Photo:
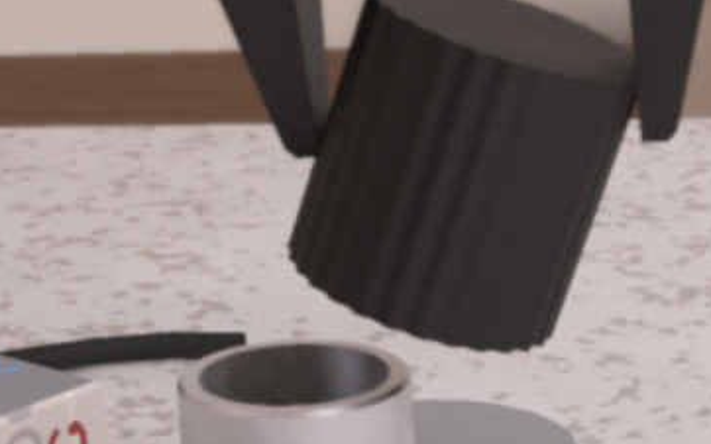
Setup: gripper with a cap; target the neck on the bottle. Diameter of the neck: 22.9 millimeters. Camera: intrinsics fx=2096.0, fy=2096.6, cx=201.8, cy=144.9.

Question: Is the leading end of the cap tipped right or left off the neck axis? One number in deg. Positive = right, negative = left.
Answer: -19
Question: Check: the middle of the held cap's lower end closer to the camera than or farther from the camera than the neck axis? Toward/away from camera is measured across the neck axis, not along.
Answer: farther
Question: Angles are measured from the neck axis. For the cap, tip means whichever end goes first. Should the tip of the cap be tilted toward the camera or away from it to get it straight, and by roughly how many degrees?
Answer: Toward the camera, 5°
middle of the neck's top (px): x=293, y=373
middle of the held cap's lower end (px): x=420, y=287
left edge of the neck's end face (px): x=181, y=378
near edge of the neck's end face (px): x=291, y=412
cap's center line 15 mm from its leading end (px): x=467, y=146
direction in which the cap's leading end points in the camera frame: [-0.27, 0.91, 0.31]
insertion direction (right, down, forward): [0.06, 0.98, 0.21]
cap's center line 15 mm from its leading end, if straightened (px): x=414, y=136
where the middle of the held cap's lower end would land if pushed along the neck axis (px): x=422, y=362
